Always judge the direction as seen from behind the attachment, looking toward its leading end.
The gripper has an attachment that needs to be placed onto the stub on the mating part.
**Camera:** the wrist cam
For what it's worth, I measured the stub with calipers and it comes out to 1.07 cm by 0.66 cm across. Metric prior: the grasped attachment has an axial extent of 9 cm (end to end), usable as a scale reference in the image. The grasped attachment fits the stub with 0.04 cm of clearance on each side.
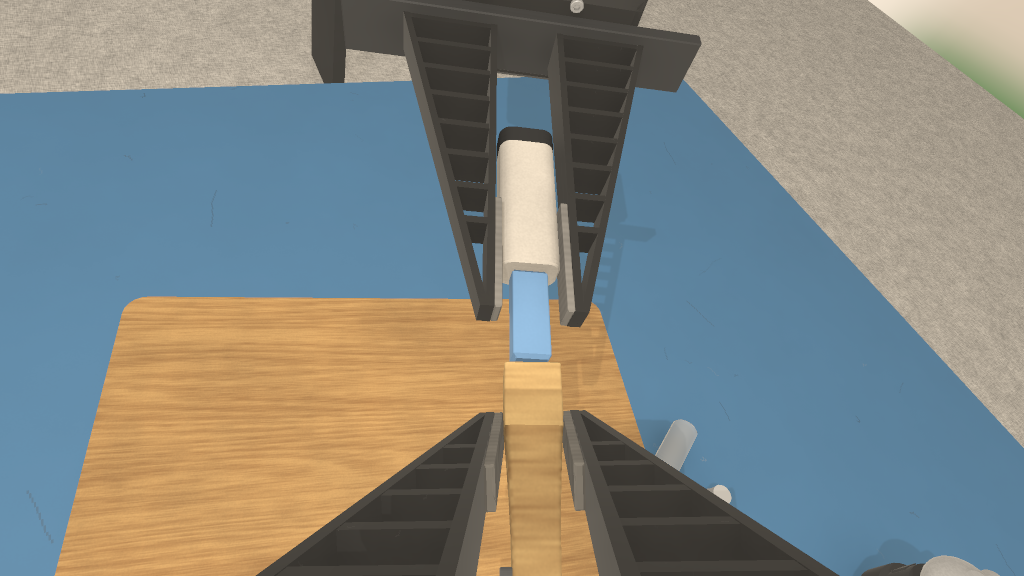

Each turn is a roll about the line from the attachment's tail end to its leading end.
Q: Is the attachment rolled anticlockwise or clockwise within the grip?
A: clockwise
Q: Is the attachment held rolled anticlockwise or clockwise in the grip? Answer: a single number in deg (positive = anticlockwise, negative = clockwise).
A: -5
